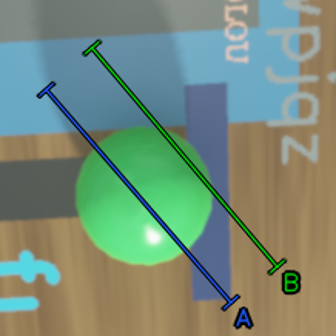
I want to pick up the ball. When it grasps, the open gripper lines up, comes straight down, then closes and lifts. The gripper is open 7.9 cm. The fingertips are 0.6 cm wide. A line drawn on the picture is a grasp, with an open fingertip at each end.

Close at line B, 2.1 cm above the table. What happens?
It slips out as the fingers close.
